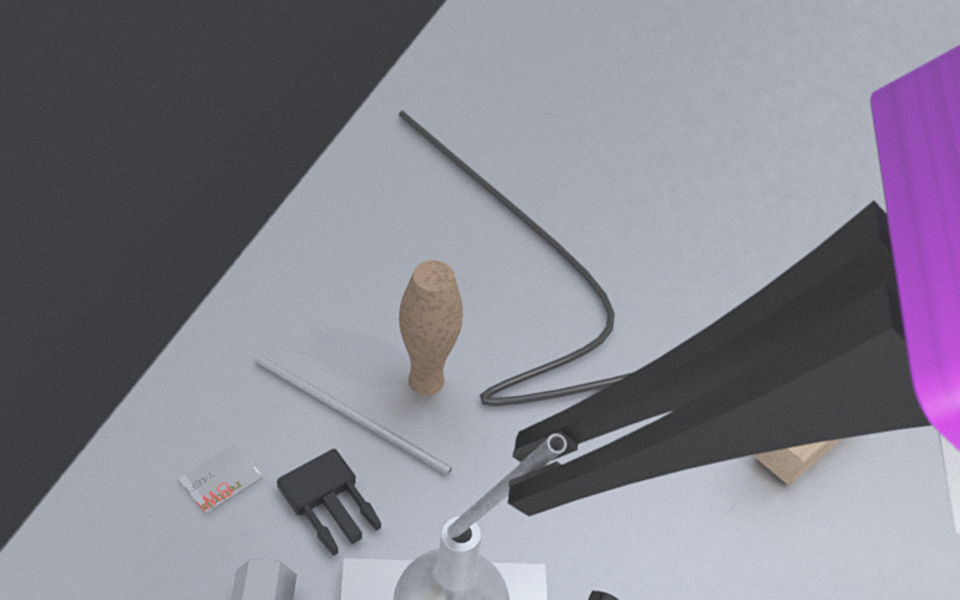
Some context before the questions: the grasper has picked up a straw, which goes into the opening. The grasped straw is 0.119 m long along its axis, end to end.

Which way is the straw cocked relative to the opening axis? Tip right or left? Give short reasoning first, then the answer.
Tip at (453, 531)
50 mm back along its center line: (489, 500)
If it were straight, that would be at (463, 454)
The difference has a component of 31.4 px right
At about 3.18 px/mm, that's 31.4 / 3.18 = 9.9 mm
Its back end leans asin(9.9 / 50) = 11° that way, so its tip points left
=> left
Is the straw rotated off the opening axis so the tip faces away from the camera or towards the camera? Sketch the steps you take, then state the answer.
Tip at (453, 531)
50 mm back along its center line: (489, 500)
If it were straight, that would be at (463, 454)
The difference has a component of 37.4 px towards the camera
At about 2.75 px/mm, that's 37.4 / 2.75 = 13.6 mm
Its back end leans asin(13.6 / 50) = 16° that way, so its tip points away from the camera
=> away
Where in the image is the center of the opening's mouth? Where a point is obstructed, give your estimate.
(461, 533)
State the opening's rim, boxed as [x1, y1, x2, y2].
[450, 523, 472, 543]
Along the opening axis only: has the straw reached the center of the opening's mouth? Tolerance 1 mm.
yes
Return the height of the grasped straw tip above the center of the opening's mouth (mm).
1.0 mm
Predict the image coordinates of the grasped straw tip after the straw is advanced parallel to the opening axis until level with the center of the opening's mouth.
(453, 532)
